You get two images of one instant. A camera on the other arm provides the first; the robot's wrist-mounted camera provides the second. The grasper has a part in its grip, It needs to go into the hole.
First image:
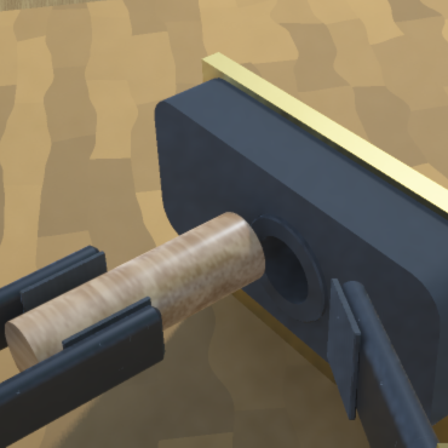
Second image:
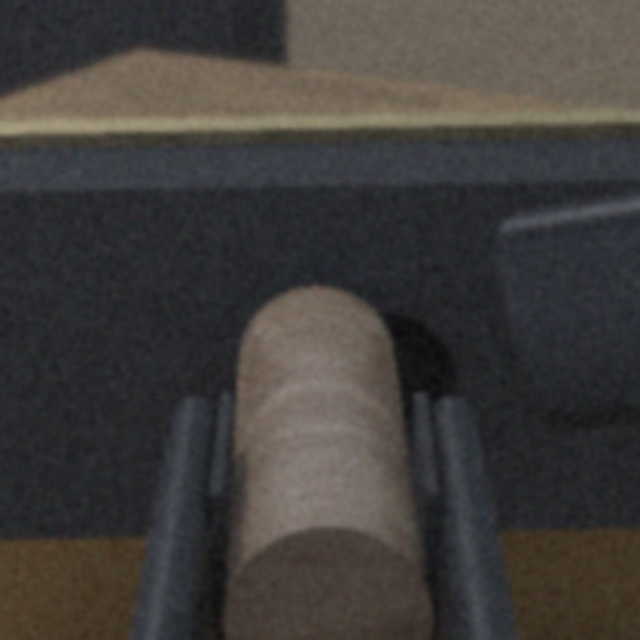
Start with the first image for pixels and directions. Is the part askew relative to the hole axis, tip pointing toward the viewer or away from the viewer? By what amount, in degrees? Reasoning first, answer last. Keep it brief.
If it were straight, the part would be seen about 63° from end-on
It's seen about 62° from end-on
Its rear end leans 63 - 62 = 1° toward the viewer, so its tip points away from the viewer
Answer: Away, 1°

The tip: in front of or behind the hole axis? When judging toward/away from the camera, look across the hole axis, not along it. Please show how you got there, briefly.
The first image: tip at x=241, y=245, hole at x=283, y=270
The second image: tip at x=316, y=359, hole at x=383, y=383
Let g be the gap along the axis, d the offset away from the first image's camera, and s the offset downward in the first image
s ≈ -8.4 mm
In the first image it looks 5.0 mm out along the axis: 0.88 g + 0.48 d + 0.01 s = 5.0
In the second image it looks -6.4 mm across the axis (right is positive): -0.73 d + 0.69 s = -6.4
Solving: g = 5.3 mm, d = 0.8 mm
Answer: Behind

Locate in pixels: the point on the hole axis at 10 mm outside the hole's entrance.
x=244, y=291

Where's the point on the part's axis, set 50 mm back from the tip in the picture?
x=29, y=357

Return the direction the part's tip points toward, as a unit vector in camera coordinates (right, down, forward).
[0.82, -0.37, 0.44]

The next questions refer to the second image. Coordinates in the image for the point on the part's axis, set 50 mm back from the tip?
x=327, y=614

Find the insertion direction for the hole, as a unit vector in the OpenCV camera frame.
[0.00, -0.29, 0.96]

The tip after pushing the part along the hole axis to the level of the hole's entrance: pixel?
x=316, y=338

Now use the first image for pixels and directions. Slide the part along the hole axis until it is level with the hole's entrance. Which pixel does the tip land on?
x=262, y=234
